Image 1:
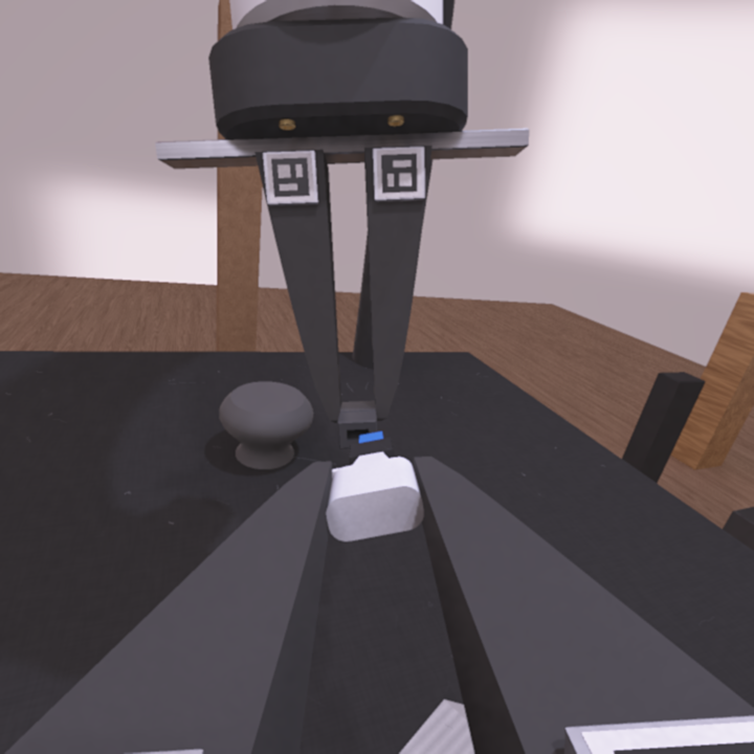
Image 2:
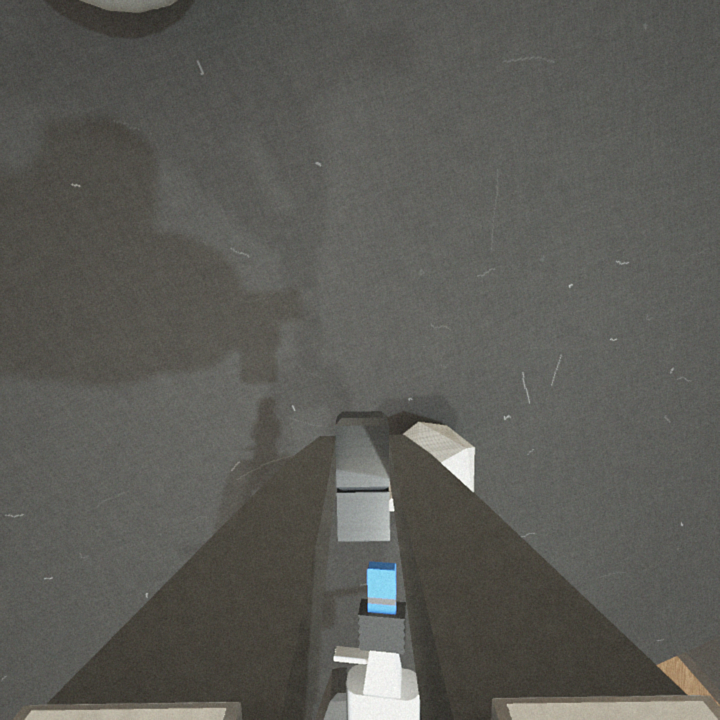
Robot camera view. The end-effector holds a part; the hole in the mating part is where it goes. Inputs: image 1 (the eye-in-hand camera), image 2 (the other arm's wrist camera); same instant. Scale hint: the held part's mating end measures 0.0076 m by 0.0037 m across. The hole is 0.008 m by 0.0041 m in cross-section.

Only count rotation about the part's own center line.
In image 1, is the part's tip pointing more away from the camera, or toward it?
Away

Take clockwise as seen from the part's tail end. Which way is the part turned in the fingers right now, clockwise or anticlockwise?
Anticlockwise

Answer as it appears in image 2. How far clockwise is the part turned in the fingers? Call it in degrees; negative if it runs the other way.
8
